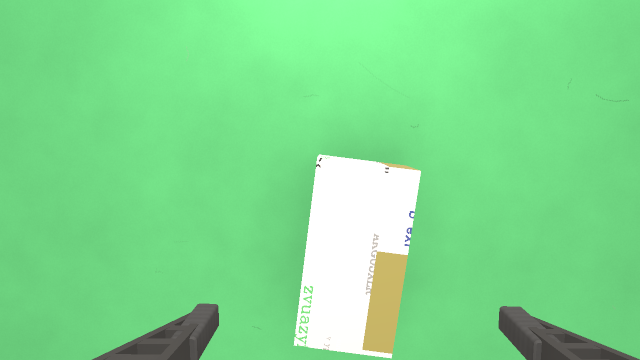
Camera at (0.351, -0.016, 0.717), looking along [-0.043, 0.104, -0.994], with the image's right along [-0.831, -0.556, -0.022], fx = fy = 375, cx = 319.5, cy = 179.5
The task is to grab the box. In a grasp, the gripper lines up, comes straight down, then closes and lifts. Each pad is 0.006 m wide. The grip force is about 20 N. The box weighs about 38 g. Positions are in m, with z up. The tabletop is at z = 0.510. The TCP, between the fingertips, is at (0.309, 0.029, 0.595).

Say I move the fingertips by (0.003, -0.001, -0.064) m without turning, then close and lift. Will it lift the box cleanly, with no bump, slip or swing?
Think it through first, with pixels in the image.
Open fingertips: (251, 252) and (437, 253)
Their height above the table: 0.020 m
Way in: clear.
The fingers overlap it by 0.014 m from their tips.
Width at the pads: 0.049 m
Once gripped, the pads press on it about 5° from head-on.
Weight: about 38 g
Center of mass: (353, 250), 0.002 m horizontally from the middle of where it's gripped
The pads can hold that.
Answer: Yes.

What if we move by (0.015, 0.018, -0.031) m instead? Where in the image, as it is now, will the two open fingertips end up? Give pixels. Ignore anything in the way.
(189, 294) and (412, 296)

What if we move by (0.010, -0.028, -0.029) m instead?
(254, 214) and (487, 214)

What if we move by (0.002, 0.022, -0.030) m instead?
(208, 320) and (431, 322)

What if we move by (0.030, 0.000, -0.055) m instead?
(199, 228) and (395, 229)
